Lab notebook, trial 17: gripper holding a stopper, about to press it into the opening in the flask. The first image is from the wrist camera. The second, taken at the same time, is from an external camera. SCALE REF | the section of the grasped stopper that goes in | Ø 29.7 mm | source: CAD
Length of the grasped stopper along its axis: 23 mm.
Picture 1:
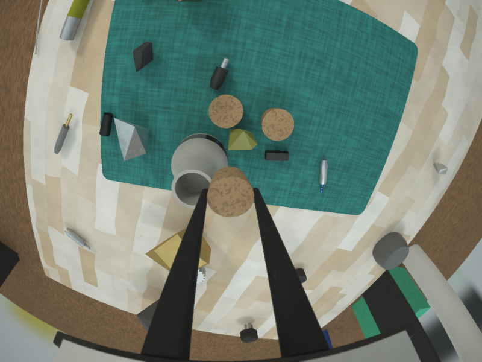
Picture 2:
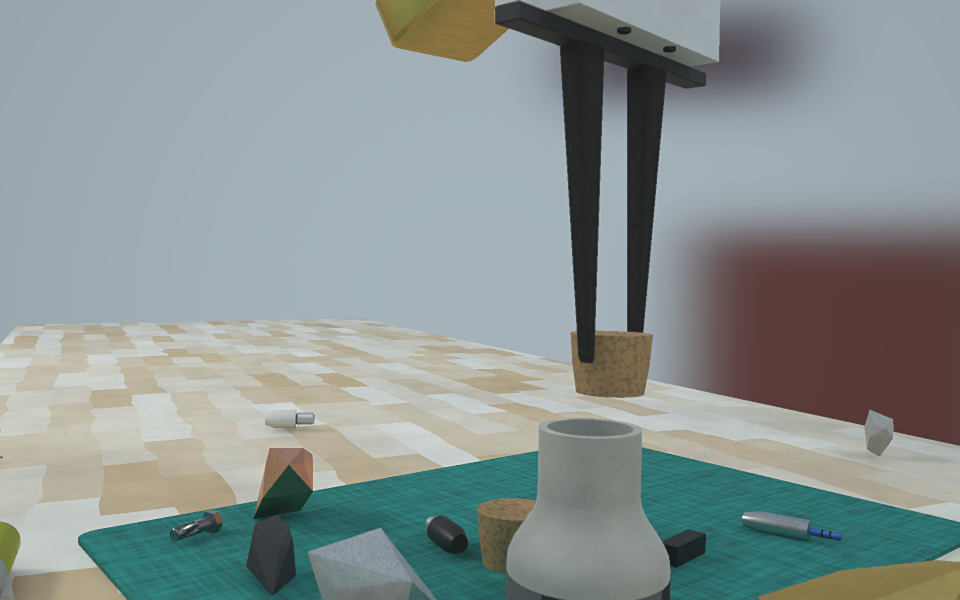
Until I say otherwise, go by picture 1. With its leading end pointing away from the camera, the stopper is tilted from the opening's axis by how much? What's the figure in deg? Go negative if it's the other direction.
1
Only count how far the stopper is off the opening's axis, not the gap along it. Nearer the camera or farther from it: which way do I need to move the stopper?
Farther from it.
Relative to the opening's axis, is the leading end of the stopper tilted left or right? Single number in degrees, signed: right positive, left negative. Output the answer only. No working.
-1
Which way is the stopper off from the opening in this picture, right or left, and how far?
Right, 28 mm
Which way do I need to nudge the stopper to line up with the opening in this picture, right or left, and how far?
Left, 28 mm
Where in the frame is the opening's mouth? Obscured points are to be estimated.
[193, 189]
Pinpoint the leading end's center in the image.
[229, 182]
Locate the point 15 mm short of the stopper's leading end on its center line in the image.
[230, 192]
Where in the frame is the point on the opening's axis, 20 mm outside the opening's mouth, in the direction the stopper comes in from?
[189, 203]
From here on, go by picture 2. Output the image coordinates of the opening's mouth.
[590, 427]
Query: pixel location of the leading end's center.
[609, 392]
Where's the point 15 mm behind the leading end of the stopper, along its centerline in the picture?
[610, 354]
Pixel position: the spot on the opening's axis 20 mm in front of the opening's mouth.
[591, 371]
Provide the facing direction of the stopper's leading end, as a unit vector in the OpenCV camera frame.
[-0.02, 1.00, 0.03]
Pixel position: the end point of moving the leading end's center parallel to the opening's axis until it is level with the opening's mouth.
[609, 412]
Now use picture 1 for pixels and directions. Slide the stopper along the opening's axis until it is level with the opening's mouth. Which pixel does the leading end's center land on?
[229, 177]
